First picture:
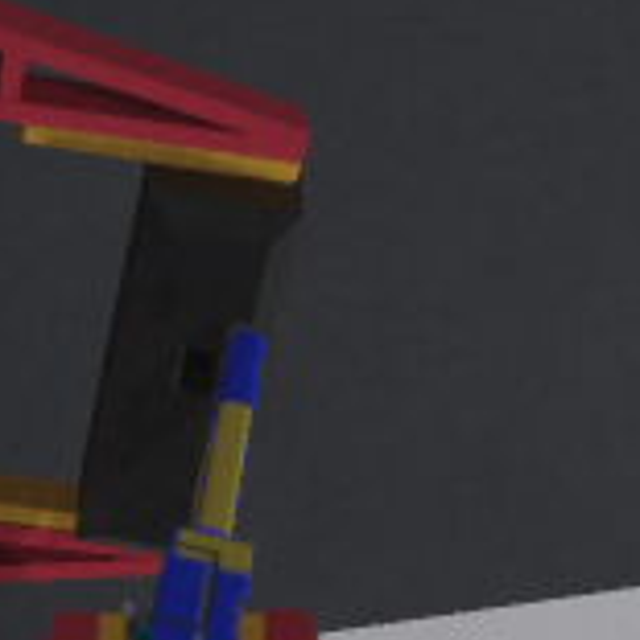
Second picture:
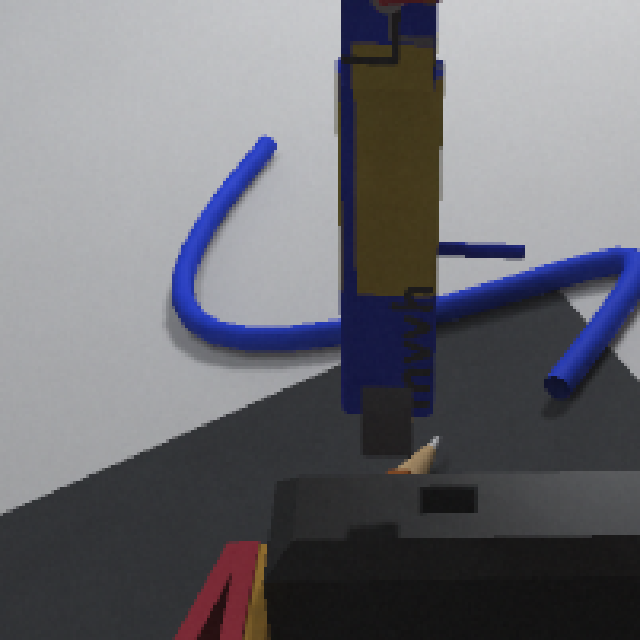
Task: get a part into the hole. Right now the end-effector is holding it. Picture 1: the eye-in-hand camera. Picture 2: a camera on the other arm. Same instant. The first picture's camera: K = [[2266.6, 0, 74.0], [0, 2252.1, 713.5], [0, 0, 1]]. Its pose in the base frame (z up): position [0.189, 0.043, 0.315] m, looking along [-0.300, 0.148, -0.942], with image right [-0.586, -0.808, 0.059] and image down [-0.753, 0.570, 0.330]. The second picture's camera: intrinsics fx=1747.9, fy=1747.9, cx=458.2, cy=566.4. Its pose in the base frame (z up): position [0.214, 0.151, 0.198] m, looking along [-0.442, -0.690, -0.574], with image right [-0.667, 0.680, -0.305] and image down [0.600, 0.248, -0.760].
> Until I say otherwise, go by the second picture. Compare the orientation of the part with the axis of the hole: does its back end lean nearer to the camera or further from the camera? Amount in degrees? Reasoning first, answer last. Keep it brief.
If it were straight, the part would be seen about 54° from end-on
It's seen about 49° from end-on
Its back end leans 54 - 49 = 5° nearer to the camera, so its tip points further from the camera
Answer: Nearer, 5°
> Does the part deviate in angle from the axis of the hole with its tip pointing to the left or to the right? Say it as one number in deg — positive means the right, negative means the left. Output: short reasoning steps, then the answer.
Tip at (387, 446)
30 mm back along its center line: (389, 135)
If it were straight, that would be at (368, 118)
The difference has a component of 20.6 px to the right
At about 13.68 px/mm, that's 20.6 / 13.68 = 1.5 mm
Its back end leans asin(1.5 / 30) = 3° that way, so its tip points to the left
Answer: -3
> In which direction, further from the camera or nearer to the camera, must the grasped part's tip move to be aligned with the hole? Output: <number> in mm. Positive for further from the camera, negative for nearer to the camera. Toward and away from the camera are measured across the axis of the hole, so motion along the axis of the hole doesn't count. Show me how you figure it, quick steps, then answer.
The second picture: tip at (387, 446), hole at (447, 499)
The first picture: tip at (243, 345), hole at (198, 372)
Let g be the gap along the axis, d the offset away from the second picture's camera, and s the offset to the right in the second picture
s ≈ -4.9 mm
In the second picture it looks 4.7 mm out along the axis: 0.79 g + 0.62 d + 0.01 s = 4.7
In the first picture it looks 3.9 mm across the axis (right is positive): 0.99 d - 0.15 s = 3.9
Solving: g = 3.5 mm, d = 3.2 mm
Answer: -3.2
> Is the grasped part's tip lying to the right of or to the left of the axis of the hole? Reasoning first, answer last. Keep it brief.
Tip at (387, 446), hole at (447, 499)
Gap along the axis ≈ 3.5 mm
Pushed straight in, it lands at (389, 479)
Its miss has a component of 57.5 px to the left
Scale that way ≈ 11.7 px/mm
Offset = 57.5 / 11.7 = 4.9 mm
Answer: Left
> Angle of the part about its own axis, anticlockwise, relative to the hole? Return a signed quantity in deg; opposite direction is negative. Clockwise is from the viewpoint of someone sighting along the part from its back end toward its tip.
-1
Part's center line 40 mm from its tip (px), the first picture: (196, 606)
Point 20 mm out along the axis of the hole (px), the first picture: (196, 483)
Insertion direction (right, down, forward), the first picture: [0.05, -0.57, 0.82]
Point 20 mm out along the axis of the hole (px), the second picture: (441, 296)
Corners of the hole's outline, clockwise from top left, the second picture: (421, 488), (474, 487), (474, 510), (421, 511)
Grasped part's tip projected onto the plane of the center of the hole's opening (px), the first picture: (243, 327)
